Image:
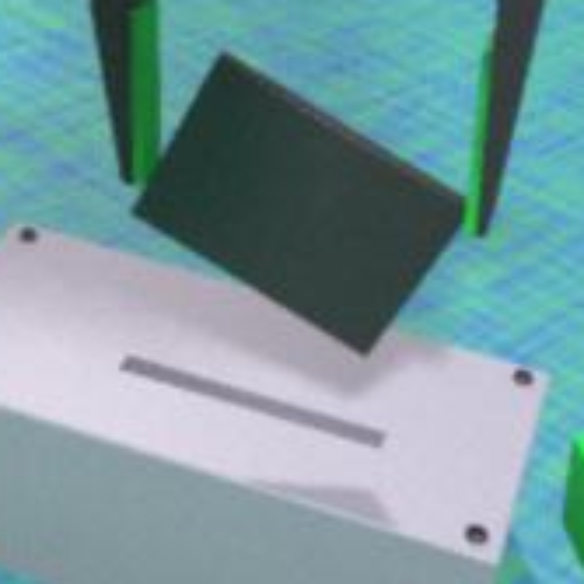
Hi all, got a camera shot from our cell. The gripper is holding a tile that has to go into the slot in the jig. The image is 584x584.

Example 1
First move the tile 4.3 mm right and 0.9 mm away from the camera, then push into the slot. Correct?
No. Swing the tile's top 19° left and 4° away from the camera, pivoting on its lower end. Then make that move, and slide it straight in.
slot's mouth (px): (251, 400)
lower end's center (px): (249, 282)
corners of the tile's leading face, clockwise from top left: (134, 206), (369, 349), (365, 358), (128, 214)
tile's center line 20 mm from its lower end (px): (296, 208)
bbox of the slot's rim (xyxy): [118, 354, 387, 449]
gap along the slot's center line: 29.1 mm
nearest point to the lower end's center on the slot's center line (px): (271, 283)
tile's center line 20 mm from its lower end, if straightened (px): (263, 194)
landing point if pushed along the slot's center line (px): (229, 399)
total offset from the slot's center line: 4.4 mm
